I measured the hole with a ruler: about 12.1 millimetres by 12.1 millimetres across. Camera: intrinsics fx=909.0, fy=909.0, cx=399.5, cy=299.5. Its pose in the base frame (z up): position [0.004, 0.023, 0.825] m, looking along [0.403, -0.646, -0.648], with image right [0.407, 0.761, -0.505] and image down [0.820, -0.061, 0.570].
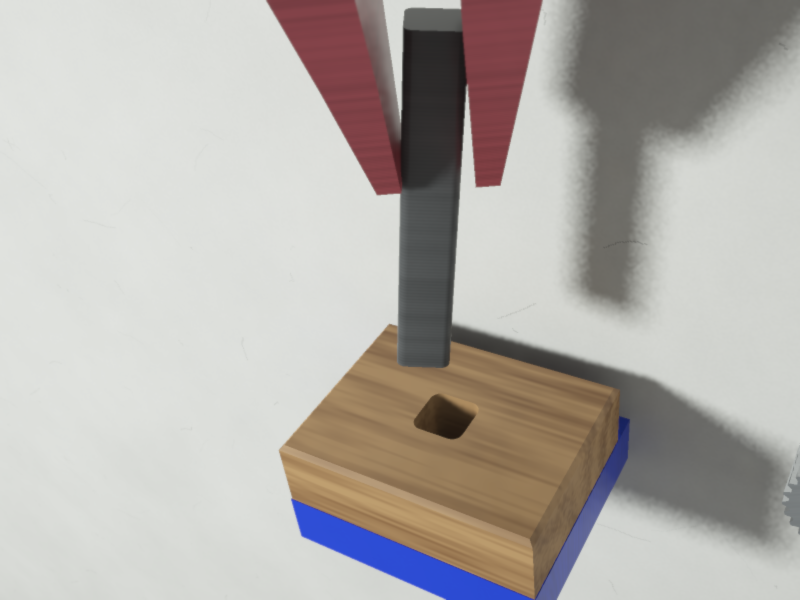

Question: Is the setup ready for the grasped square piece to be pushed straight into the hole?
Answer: Not yet. Tilt the grasped square piece's tail end 7° left, pivoting on its leading end. Roll it 28° clockwise, as seen from its tail end. Move the grasped square piece 0.0031 m right and 0.0043 m away from the camera. Then slide it straight in.

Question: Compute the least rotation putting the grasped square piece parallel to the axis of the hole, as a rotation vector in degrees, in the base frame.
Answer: [2, 5, 6]

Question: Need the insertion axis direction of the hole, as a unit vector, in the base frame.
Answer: [0.94, -0.35, 0.00]

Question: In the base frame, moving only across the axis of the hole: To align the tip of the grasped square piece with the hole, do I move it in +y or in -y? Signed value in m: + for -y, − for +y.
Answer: -0.0002

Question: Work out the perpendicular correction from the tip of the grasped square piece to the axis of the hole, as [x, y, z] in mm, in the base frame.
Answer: [0.1, 0.2, -5.3]

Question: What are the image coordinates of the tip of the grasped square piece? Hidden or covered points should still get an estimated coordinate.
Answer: (423,350)

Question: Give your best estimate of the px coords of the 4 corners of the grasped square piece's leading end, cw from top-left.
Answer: (398,333), (449,335), (449,368), (396,366)

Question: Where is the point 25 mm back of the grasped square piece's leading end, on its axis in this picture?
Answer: (427,247)

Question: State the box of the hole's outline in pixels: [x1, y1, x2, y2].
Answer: [409, 391, 482, 442]

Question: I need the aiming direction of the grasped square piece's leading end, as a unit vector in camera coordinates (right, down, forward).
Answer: [-0.02, 0.81, 0.59]

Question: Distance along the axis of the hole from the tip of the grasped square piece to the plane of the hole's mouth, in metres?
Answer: 0.0235 m

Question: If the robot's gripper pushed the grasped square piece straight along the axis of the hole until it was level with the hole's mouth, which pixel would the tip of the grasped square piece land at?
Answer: (433,431)
